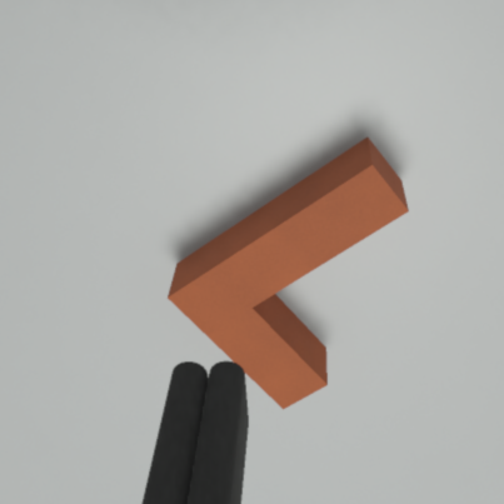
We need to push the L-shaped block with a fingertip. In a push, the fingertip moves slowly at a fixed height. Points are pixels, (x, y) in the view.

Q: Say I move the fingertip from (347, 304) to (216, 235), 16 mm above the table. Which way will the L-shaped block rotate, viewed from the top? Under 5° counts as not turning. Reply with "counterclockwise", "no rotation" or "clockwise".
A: counterclockwise
